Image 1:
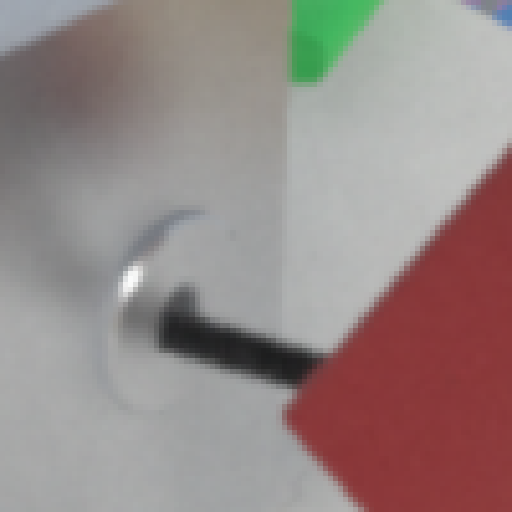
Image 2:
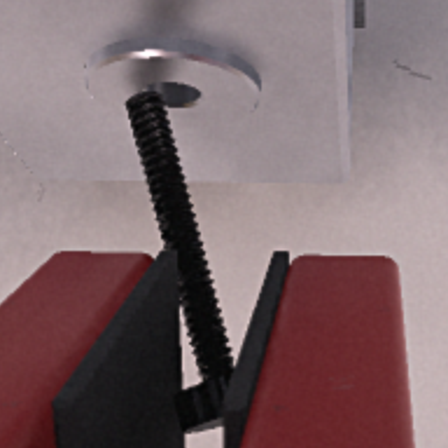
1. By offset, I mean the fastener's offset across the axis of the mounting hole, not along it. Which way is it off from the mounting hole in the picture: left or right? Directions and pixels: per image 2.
Left
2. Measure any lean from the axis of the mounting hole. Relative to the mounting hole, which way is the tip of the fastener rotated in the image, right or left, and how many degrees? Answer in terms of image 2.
Left, 18 degrees
